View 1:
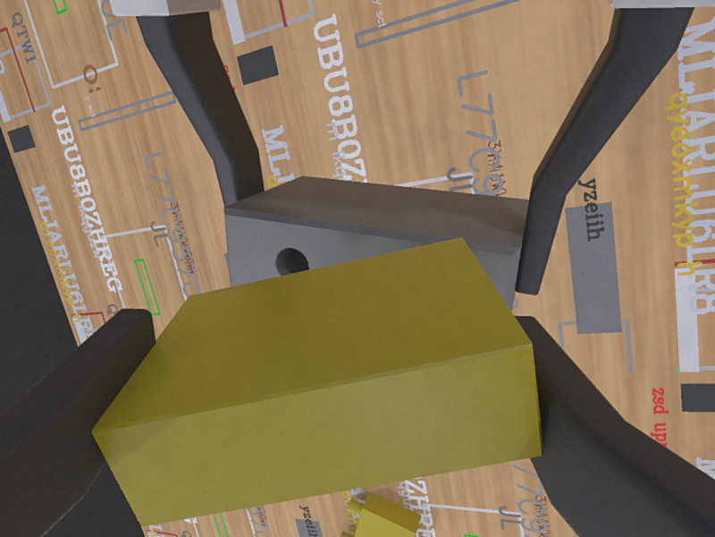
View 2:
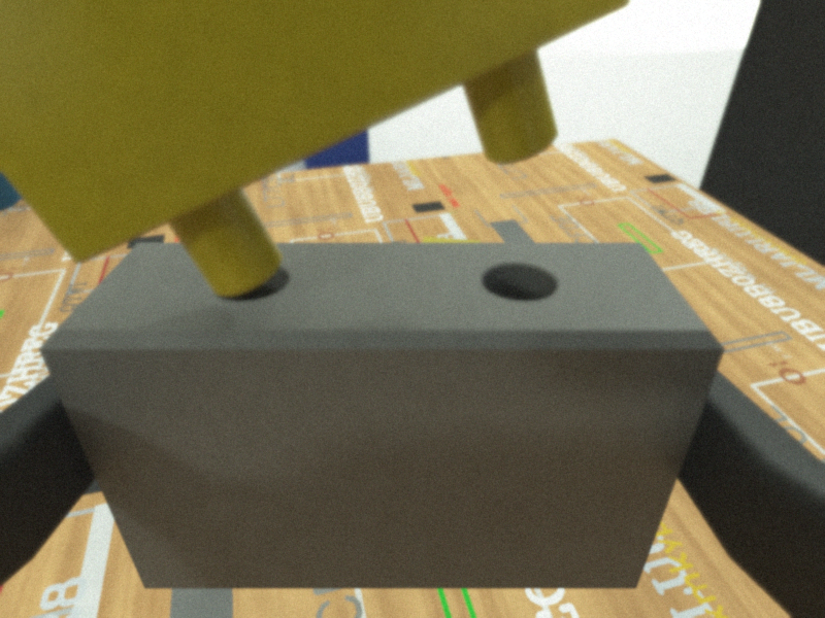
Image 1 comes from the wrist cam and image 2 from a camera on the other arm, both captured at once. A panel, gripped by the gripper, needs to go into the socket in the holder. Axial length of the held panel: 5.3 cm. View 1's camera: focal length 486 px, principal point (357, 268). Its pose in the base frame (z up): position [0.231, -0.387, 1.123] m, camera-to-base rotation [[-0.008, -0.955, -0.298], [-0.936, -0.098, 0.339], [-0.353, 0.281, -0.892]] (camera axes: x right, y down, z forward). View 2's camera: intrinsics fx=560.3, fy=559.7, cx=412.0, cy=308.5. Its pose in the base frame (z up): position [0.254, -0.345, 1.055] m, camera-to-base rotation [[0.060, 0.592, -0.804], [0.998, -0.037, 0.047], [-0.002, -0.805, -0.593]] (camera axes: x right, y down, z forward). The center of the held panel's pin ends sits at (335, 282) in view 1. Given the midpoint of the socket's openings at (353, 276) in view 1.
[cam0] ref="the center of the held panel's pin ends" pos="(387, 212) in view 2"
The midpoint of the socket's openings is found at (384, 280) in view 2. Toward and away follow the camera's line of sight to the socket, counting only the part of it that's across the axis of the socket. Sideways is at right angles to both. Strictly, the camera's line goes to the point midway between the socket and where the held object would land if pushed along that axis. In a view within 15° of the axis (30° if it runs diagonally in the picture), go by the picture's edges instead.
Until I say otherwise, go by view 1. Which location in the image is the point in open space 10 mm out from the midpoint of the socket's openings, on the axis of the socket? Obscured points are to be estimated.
(338, 291)

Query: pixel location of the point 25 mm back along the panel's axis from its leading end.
(330, 336)

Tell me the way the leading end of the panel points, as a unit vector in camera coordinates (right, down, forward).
[-0.01, -0.37, 0.93]

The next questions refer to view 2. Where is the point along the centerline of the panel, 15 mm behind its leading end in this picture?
(331, 86)

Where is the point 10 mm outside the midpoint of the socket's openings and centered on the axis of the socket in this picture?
(382, 208)

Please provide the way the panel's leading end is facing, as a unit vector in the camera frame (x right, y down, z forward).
[0.36, 0.78, 0.51]

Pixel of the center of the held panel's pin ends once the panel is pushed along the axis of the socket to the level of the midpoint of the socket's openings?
(389, 289)

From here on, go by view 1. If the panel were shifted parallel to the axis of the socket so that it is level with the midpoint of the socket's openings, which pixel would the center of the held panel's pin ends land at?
(351, 267)

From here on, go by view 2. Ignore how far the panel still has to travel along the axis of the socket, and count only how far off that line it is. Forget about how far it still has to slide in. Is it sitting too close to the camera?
Yes

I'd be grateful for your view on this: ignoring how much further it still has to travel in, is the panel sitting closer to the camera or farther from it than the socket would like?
closer

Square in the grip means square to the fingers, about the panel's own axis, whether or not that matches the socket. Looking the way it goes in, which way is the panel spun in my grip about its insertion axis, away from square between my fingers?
Counterclockwise

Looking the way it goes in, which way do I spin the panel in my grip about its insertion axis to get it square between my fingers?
Clockwise

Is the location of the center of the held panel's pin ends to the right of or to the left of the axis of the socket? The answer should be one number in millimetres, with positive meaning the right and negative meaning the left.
+0.5

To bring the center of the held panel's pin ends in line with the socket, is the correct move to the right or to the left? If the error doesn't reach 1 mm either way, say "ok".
ok

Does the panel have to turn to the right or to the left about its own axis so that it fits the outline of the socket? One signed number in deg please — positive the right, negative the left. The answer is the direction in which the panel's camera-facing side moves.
-14

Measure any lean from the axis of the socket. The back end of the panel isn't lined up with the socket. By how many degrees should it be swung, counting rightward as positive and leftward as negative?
+21°

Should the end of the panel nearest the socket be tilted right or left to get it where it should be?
left

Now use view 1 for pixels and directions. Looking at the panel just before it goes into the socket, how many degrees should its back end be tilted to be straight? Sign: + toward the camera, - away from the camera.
-15°
